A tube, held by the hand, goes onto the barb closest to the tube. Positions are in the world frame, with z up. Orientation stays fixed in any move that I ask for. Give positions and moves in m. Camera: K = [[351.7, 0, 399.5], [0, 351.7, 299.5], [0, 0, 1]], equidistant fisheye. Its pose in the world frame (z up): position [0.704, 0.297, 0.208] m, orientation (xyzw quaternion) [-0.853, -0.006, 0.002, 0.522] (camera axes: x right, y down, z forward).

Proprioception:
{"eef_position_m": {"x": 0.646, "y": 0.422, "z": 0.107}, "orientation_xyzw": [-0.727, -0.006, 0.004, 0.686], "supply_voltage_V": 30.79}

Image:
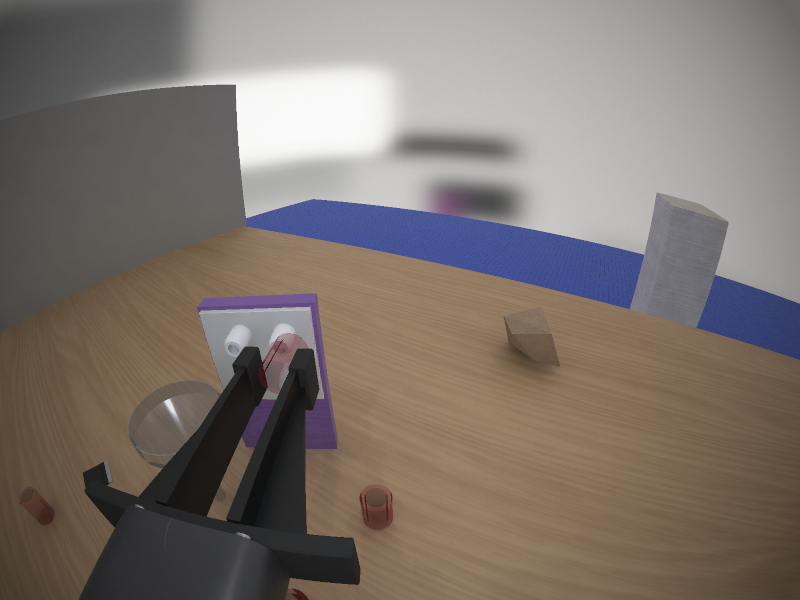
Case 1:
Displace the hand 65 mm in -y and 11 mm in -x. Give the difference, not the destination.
{"x": -0.011, "y": -0.065, "z": 0.000}
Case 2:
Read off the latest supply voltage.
30.79 V
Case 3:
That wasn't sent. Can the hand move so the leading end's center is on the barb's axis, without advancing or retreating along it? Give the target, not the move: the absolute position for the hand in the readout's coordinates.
{"x": 0.639, "y": 0.421, "z": 0.106}
